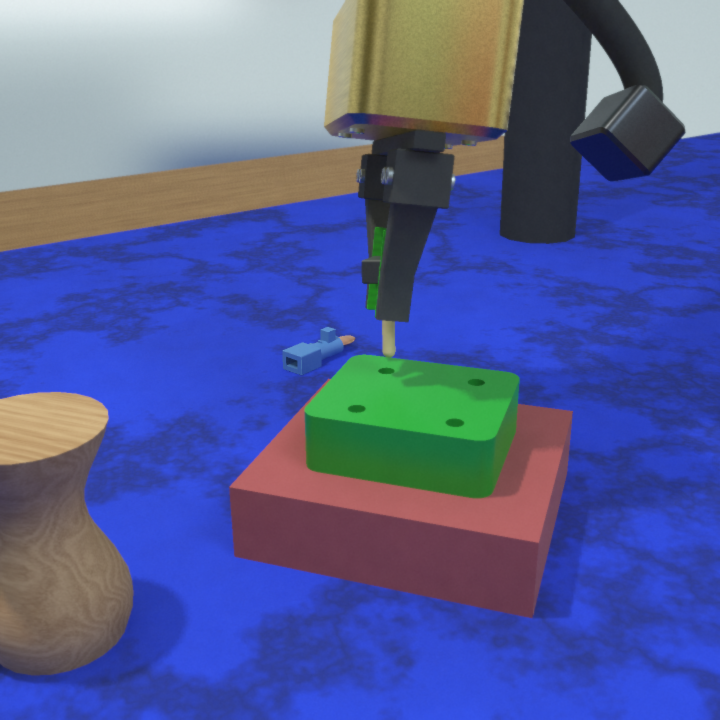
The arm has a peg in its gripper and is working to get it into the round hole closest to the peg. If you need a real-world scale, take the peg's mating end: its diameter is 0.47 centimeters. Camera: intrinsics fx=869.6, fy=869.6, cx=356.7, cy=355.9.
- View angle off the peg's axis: 78.0°
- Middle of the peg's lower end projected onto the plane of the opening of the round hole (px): x=388, y=376
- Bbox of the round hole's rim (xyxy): [378, 367, 394, 374]
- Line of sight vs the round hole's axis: 66.6°
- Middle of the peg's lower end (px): x=389, y=357
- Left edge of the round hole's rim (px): x=378, y=370
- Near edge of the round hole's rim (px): x=386, y=374
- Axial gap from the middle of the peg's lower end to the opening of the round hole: 7.8 mm
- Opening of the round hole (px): x=386, y=370
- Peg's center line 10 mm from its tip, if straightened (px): x=389, y=332

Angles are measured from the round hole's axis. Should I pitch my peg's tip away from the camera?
Yes.

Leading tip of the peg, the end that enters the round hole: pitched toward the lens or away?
Toward the lens

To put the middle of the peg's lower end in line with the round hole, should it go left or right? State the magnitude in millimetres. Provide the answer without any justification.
Left, 1.0 mm

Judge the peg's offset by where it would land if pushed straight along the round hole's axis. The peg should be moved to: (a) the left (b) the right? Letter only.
a

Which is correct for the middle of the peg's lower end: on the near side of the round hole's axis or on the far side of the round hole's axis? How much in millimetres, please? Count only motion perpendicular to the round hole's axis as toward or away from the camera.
Near side, 5.4 mm
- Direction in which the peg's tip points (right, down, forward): [0.03, 0.98, 0.21]
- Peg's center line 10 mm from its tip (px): x=388, y=330
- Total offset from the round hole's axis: 5.5 mm
